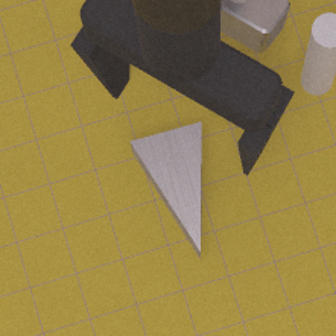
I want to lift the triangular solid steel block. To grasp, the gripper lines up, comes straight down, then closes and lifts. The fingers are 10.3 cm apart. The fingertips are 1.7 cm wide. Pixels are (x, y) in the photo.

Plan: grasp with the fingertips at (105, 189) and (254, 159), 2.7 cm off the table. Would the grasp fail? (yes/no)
no
